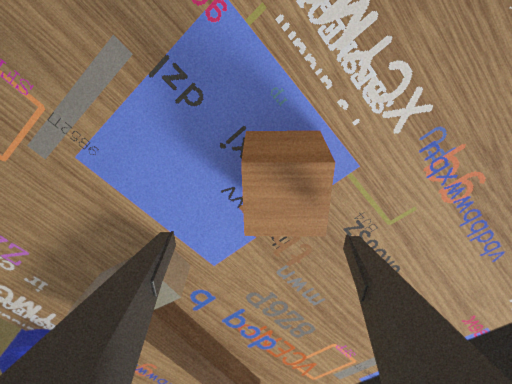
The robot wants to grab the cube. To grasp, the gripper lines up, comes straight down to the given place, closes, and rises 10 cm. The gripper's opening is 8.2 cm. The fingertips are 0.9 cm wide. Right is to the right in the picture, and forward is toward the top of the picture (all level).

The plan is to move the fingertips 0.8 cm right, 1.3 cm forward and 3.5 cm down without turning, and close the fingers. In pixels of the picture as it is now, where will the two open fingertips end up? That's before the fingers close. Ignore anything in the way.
(201, 180) and (348, 183)

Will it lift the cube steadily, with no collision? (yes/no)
yes
